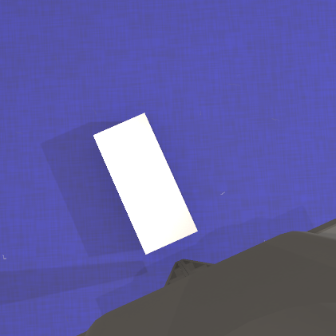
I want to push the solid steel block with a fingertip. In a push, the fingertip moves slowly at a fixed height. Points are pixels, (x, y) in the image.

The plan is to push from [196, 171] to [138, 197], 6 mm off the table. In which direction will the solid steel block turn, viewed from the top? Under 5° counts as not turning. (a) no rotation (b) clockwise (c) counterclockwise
b
